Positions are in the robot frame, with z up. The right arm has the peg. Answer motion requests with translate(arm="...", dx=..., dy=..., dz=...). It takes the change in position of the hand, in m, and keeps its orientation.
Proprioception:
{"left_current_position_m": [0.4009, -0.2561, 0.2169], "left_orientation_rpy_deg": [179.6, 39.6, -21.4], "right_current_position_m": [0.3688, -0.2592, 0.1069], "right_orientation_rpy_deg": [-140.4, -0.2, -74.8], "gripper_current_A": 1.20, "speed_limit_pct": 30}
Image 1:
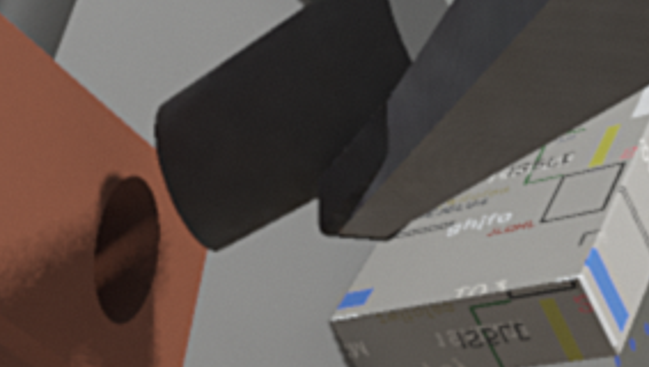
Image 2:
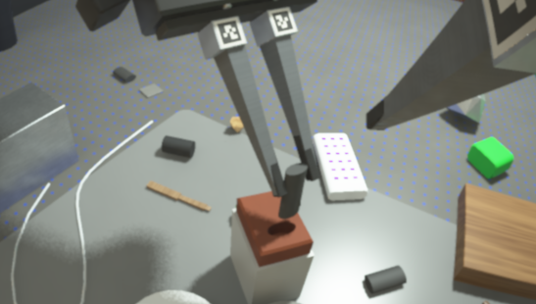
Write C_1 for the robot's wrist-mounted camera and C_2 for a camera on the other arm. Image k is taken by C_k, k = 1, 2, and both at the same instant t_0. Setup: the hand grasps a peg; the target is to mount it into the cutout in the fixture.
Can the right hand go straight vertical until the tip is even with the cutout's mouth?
translate(arm="right", dx=0.0000, dy=0.0000, dz=-0.0110)
